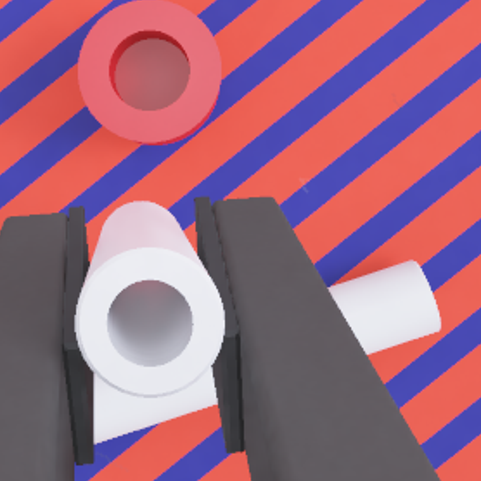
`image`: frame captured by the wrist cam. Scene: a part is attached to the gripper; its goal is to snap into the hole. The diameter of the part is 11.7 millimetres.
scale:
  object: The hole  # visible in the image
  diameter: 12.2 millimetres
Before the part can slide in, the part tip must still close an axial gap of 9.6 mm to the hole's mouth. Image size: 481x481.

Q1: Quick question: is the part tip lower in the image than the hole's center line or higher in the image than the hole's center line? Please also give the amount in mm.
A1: Lower, 25.1 mm
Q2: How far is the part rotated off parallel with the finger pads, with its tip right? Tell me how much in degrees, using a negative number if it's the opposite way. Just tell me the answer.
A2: 0
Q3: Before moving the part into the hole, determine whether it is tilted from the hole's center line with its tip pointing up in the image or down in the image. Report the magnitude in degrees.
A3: Up, 1 deg
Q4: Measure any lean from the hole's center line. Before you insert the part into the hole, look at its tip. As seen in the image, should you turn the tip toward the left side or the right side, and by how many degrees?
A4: The right side, 4 degrees
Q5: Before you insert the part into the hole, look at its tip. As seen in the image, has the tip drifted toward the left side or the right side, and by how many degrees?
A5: The left side, 4 degrees
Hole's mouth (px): (149, 70)
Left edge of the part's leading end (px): (99, 242)
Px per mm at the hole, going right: 6.6
